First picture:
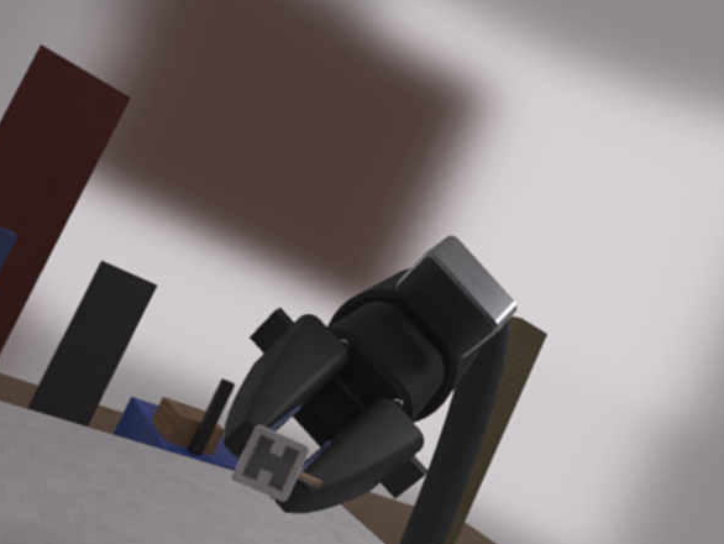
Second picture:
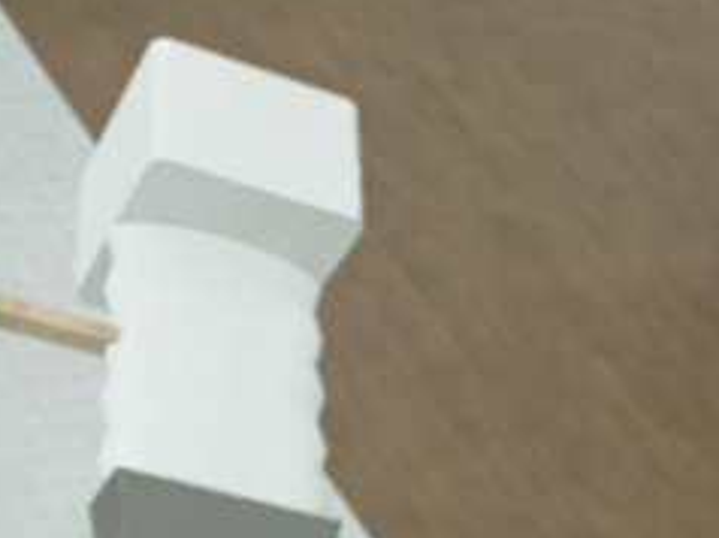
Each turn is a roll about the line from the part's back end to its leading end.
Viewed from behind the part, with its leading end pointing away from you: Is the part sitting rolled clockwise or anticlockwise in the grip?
clockwise

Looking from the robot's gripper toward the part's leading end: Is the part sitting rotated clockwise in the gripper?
yes

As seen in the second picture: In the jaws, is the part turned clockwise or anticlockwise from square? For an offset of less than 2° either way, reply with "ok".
clockwise

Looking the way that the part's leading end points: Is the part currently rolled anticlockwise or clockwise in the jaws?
clockwise
